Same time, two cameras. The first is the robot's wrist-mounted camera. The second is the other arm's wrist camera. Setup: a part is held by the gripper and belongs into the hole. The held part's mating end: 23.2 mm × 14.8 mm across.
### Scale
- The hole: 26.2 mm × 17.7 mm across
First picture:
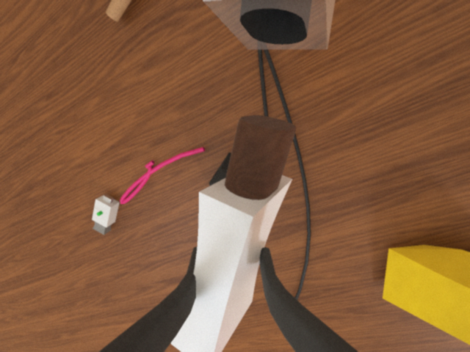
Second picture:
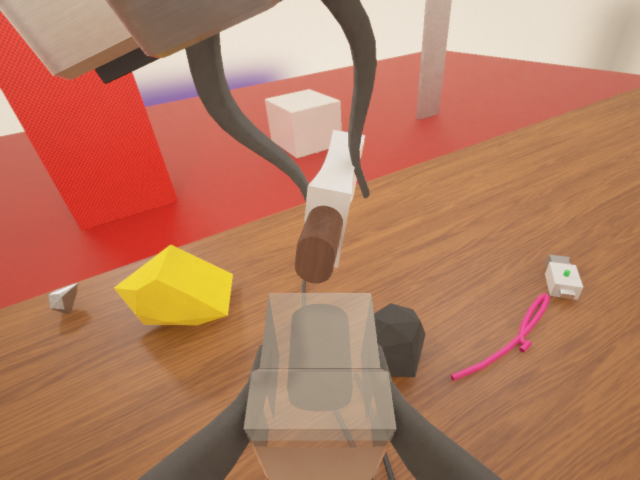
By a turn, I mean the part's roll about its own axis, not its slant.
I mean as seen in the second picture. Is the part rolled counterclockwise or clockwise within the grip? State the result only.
Clockwise
